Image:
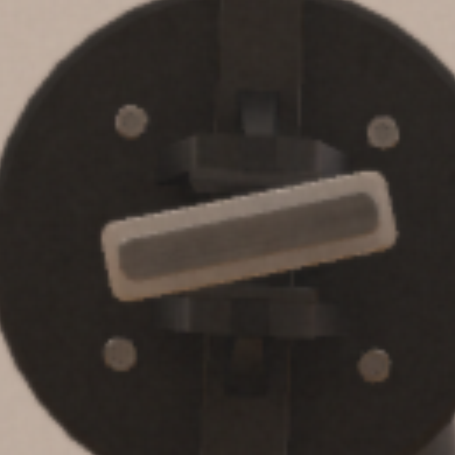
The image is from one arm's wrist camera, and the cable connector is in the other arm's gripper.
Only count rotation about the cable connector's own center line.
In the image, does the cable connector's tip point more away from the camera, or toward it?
toward

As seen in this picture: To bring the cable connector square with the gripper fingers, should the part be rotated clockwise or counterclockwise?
clockwise

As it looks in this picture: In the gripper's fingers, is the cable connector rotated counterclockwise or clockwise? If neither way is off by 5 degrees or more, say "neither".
counterclockwise
